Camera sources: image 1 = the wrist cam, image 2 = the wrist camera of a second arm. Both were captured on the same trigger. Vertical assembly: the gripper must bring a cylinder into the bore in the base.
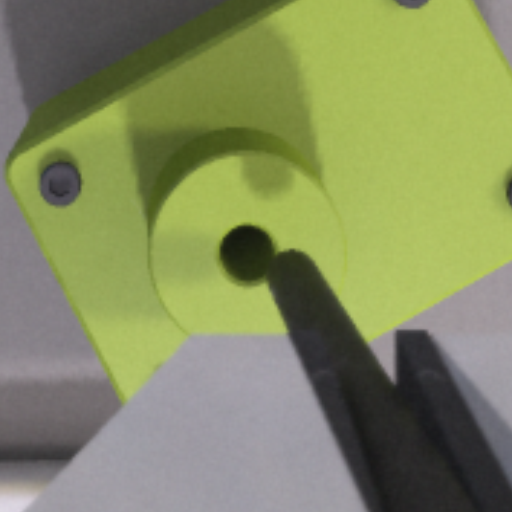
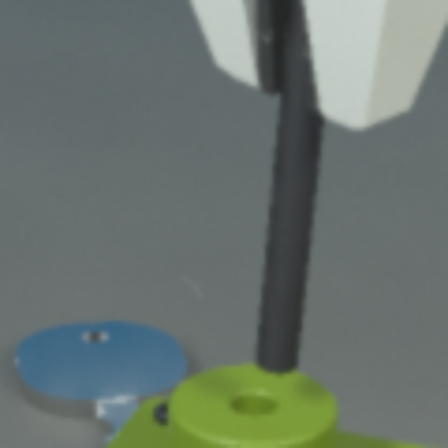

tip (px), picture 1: (292, 276)
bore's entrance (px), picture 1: (247, 254)
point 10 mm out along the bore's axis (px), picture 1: (256, 288)
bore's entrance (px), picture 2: (253, 402)
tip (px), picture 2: (276, 365)
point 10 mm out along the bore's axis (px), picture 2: (255, 325)
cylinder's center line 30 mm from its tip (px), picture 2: (302, 109)
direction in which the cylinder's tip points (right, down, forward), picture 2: [-0.14, 0.84, 0.53]
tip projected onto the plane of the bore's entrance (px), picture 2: (274, 414)
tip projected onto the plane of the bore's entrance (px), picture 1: (284, 255)

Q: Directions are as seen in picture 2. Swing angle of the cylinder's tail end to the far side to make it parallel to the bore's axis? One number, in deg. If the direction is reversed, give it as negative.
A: -2

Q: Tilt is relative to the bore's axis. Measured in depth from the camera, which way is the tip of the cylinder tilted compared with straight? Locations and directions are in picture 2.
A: Toward the camera

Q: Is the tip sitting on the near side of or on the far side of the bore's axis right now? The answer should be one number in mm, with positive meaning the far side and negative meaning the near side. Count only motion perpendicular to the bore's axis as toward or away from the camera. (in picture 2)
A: -2.7

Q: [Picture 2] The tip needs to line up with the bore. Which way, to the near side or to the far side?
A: far side

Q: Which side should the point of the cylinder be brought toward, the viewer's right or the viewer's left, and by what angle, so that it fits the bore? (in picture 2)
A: The viewer's right, 4°

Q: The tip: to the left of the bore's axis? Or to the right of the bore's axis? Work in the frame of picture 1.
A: right

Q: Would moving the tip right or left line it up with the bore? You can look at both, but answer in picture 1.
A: left

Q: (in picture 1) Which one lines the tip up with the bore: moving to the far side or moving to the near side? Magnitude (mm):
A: near side, 1.2 mm
